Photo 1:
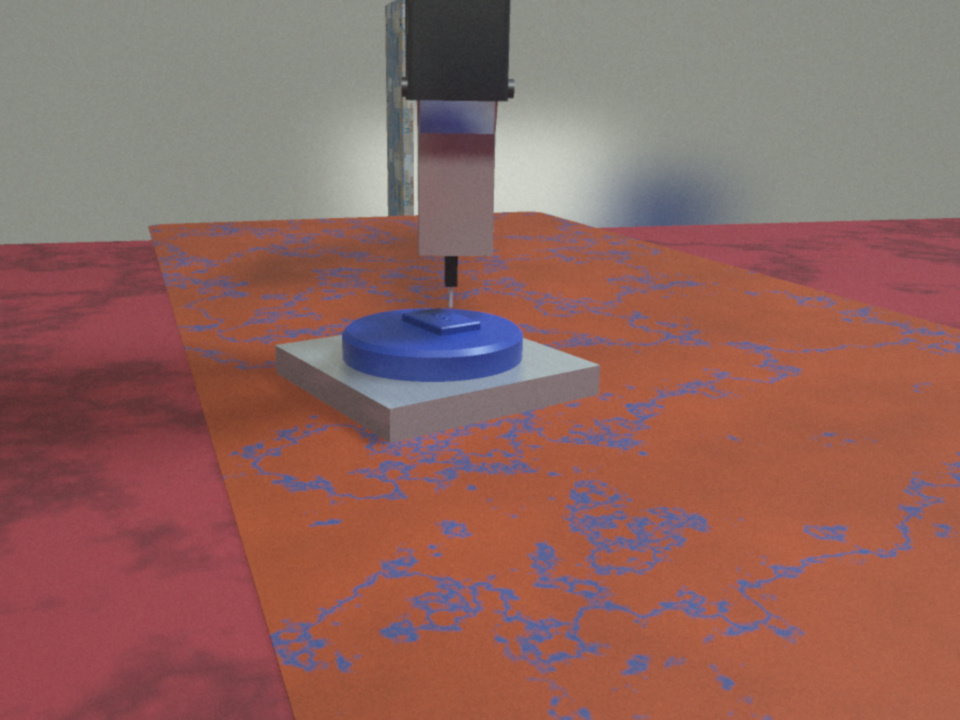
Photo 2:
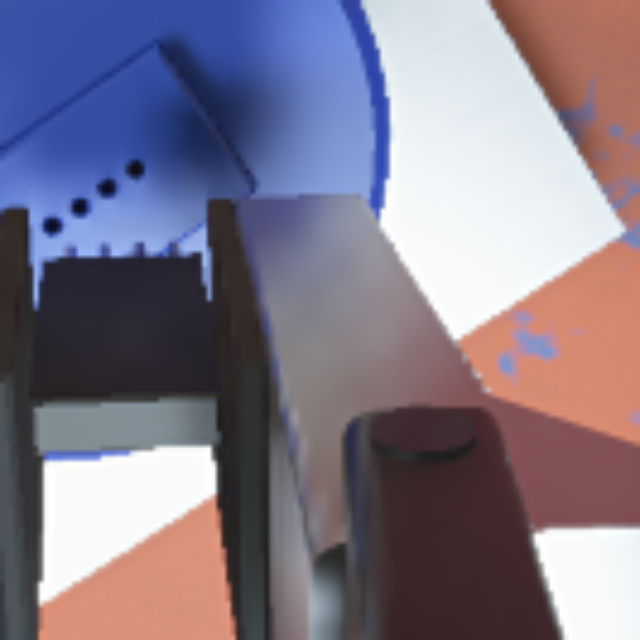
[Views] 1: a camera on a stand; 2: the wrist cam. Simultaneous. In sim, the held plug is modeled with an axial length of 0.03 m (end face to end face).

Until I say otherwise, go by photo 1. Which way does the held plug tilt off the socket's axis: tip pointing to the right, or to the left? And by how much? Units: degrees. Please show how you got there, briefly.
Tip at (450, 303)
10 mm back along its center line: (450, 269)
If it were straight, that would be at (450, 269)
The difference has a component of 0.2 px to the right
At about 3.51 px/mm, that's 0.2 / 3.51 = 0.1 mm
Its tail end leans asin(0.1 / 10) = 1° that way, so its tip points to the left
Answer: Left, 1 degree
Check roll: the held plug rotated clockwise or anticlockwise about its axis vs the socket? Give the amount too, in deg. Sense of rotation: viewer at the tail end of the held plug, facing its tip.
Clockwise, 33 degrees
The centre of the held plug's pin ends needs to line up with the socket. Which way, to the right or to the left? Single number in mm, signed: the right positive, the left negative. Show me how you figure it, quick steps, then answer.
Tip at (450, 303), socket at (440, 317)
Gap along the axis ≈ 3.5 mm
Pushed straight in, it lands at (450, 315)
Its miss has a component of 9.9 px to the right
Scale that way ≈ 3.48 px/mm
Offset = 9.9 / 3.48 = 2.8 mm
Answer: -2.8
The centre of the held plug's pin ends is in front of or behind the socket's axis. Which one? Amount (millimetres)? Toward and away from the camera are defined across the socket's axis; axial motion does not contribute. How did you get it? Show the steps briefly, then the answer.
Photo 1: tip at (450, 303), socket at (440, 317)
Photo 2: tip at (121, 249), socket at (94, 198)
Let g be the gap along the axis, d the offset away from photo 1's camera, and s the offset to the right in photo 1
s ≈ 2.8 mm
In photo 1 it looks 3.8 mm out along the axis: 0.97 g + 0.24 d = 3.8
In photo 2 it looks 2.0 mm across the axis (right is positive): 1.0 d + 0.03 s = 2.0
Solving: g = 3.4 mm, d = 1.9 mm
Answer: Behind, 1.9 mm
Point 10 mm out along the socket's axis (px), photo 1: (440, 282)
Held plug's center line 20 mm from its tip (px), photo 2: (125, 355)
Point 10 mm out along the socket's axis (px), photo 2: (94, 242)
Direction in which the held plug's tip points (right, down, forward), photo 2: [-0.08, -0.41, 0.91]
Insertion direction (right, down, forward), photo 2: [-0.09, -0.40, 0.91]
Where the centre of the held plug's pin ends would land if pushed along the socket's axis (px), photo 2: (120, 233)
